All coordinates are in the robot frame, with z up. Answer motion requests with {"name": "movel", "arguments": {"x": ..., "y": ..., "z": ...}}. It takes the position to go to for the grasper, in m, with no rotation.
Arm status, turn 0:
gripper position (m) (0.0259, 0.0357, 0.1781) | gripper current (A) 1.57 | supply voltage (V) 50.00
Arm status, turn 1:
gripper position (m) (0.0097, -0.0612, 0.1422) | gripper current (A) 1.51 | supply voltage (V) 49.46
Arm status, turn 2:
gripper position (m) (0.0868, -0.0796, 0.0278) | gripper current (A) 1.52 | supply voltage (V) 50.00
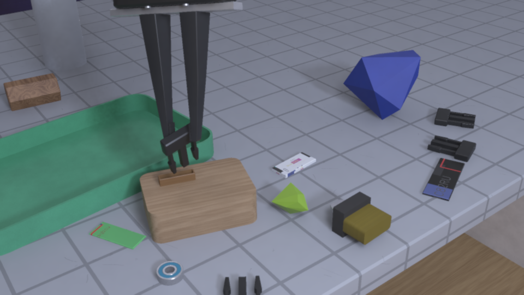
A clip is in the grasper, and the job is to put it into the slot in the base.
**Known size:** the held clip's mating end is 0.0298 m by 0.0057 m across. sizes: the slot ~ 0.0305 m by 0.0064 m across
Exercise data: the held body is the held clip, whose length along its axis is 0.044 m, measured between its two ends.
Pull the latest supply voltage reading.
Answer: 50.00 V

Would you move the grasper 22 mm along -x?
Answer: {"name": "movel", "arguments": {"x": 0.0648, "y": -0.0796, "z": 0.0278}}

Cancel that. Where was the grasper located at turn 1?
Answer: (0.0097, -0.0612, 0.1422)
